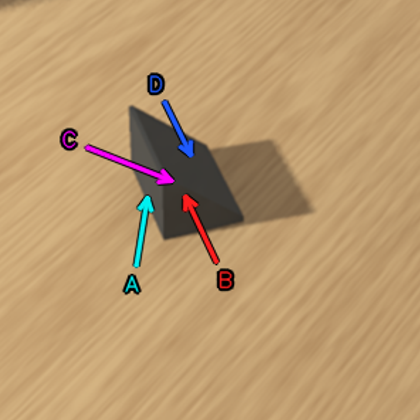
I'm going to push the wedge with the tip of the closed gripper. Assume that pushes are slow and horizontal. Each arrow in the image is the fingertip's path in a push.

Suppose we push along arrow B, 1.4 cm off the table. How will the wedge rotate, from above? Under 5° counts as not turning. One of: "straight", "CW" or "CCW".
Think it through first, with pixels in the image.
The push goes from (216, 261) to (185, 197).
In the image, it goes mostly up.
The center of mass is at (174, 175).
The push's line passes through the center of mass.
Pushing up, through the center of mass, slides it with almost no turn.
Answer: straight
